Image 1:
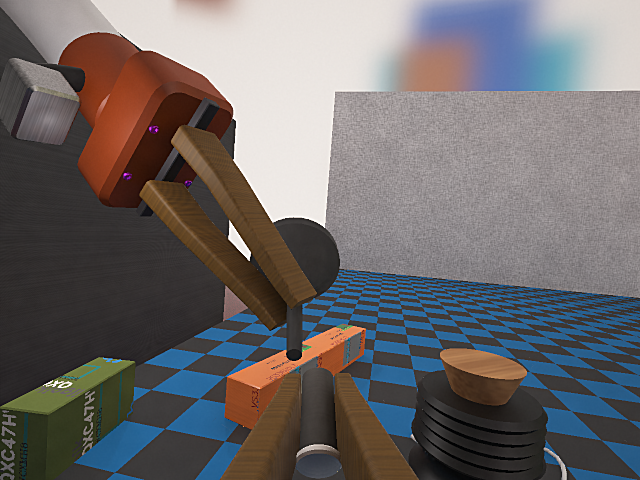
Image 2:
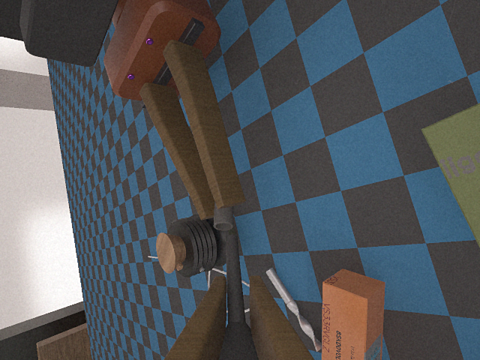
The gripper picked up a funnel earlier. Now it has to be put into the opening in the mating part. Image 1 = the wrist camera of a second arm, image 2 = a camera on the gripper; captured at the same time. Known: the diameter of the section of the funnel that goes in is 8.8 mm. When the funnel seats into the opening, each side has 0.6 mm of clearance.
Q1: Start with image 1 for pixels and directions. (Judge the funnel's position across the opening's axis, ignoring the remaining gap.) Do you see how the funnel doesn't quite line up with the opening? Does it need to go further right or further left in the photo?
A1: It needs to go further right.
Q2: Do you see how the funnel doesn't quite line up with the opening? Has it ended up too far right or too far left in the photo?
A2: It's ended up too far left.
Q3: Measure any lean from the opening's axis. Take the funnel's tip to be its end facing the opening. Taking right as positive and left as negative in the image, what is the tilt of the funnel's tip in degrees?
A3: 2.6°
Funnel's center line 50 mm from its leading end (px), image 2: (237, 334)
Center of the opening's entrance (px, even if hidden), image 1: (317, 377)
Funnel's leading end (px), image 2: (231, 236)
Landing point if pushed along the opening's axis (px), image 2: (231, 220)
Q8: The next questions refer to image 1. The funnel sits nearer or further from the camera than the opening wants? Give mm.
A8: Nearer, 1.2 mm.
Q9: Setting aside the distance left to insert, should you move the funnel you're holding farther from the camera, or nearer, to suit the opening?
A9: Farther
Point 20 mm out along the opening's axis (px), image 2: (222, 257)
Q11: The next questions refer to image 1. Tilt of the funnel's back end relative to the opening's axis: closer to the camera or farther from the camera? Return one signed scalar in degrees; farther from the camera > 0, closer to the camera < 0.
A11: +2.6
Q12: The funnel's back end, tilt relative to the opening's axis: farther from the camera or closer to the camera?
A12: Farther
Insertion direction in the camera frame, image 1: [0.01, 0.48, -0.88]
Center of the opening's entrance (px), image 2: (223, 226)
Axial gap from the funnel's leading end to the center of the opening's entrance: 10.8 mm
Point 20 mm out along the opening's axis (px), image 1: (317, 342)
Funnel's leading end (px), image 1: (294, 355)
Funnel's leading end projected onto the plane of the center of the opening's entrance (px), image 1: (292, 375)
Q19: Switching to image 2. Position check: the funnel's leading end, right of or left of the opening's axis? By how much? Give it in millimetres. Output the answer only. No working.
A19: Right, 4.9 mm
